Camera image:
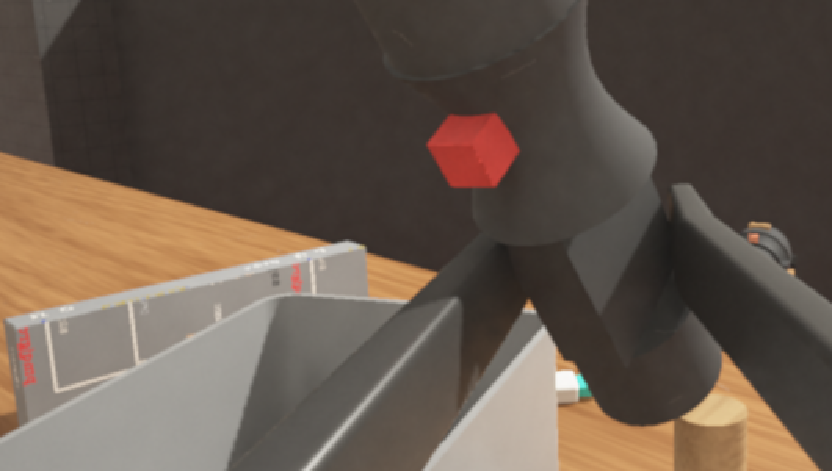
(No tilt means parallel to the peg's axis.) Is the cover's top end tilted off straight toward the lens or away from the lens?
Toward the lens, 28 degrees.

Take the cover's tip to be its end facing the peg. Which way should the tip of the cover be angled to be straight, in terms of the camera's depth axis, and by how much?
Toward the camera, 28°

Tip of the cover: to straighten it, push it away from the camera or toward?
Toward

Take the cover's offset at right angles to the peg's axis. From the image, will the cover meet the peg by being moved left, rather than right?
No

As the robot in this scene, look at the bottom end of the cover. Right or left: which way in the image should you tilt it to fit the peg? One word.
left

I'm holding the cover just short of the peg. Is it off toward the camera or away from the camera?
It's off toward the camera.

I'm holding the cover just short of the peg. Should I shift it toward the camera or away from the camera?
I should shift it away from the camera.
